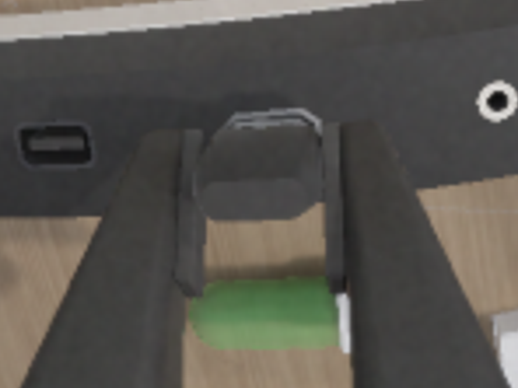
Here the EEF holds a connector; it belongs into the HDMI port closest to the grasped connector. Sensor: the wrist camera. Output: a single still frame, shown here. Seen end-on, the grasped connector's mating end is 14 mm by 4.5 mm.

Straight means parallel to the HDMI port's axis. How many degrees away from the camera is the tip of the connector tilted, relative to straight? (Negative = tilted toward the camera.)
6°
